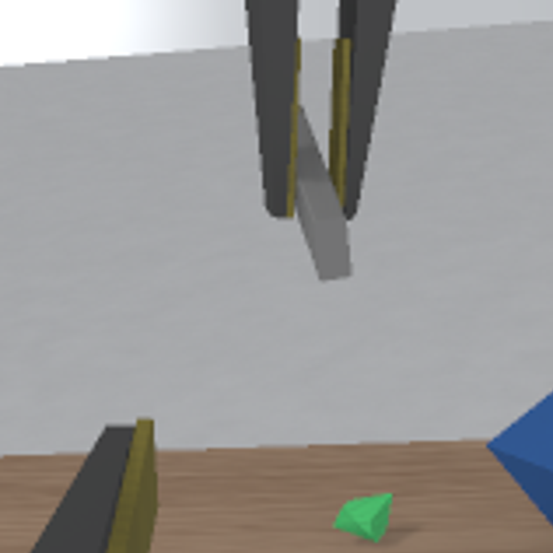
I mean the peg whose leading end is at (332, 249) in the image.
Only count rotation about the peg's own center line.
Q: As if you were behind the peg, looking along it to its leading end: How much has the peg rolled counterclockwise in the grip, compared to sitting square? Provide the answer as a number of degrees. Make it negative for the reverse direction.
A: -12
